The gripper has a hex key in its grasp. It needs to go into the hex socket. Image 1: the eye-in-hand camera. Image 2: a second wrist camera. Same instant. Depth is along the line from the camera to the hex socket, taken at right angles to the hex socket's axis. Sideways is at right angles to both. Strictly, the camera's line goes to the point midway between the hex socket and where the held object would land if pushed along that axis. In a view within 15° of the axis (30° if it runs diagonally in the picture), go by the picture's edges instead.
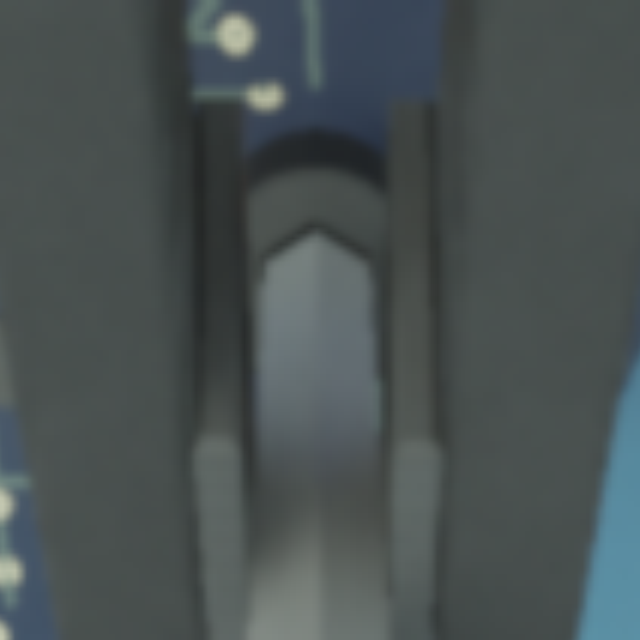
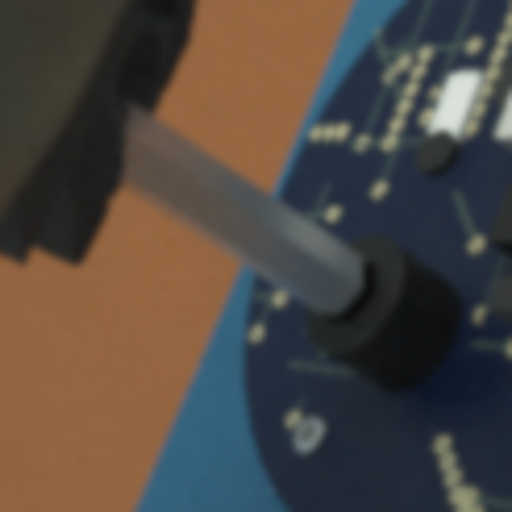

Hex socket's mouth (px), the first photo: (317, 288)
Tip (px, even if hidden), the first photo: (317, 294)
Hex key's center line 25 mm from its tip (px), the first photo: (318, 431)
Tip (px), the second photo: (342, 286)
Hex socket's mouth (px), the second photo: (350, 292)
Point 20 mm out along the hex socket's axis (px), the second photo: (218, 203)
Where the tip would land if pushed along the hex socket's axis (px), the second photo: (351, 292)
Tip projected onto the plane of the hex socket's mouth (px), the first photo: (317, 287)
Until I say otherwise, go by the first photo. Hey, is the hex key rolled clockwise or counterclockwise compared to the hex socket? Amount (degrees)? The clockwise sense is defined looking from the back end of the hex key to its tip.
3 degrees clockwise
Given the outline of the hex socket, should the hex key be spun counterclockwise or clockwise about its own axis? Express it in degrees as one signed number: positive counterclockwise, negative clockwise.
3
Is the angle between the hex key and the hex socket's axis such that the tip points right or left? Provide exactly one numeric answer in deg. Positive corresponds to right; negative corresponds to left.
0
